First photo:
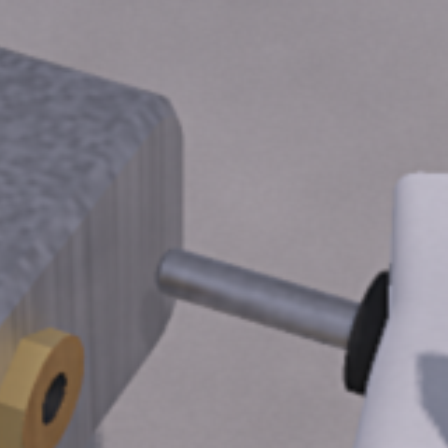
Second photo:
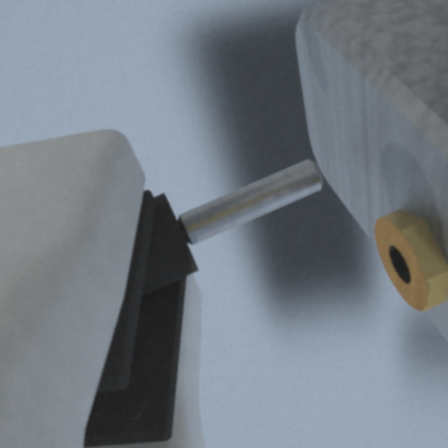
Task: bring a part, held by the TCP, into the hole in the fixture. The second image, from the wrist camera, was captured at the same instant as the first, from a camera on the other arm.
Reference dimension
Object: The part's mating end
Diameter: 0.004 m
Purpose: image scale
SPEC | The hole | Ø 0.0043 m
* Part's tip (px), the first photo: (162, 268)
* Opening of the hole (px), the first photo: (53, 398)
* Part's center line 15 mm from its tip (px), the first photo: (333, 320)
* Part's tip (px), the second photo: (318, 172)
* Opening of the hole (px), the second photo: (399, 264)
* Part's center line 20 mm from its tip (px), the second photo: (166, 238)
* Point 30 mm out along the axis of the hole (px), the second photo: (125, 386)
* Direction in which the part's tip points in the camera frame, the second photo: [0.91, -0.40, 0.08]
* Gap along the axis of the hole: 1.1 mm
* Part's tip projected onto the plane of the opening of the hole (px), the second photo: (326, 169)
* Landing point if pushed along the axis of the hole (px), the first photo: (150, 265)
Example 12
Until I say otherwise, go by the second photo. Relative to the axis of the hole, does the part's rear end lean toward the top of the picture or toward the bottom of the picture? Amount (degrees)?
0 degrees
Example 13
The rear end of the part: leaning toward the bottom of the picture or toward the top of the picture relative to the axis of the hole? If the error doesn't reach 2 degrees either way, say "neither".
neither
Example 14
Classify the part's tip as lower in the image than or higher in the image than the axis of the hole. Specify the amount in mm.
Higher, 12.9 mm
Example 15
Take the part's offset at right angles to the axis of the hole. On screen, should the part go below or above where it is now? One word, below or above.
below
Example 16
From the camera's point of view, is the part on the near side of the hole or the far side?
The far side.
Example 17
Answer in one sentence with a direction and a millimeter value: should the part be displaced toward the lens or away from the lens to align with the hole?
It should be displaced 11.2 mm toward the lens.
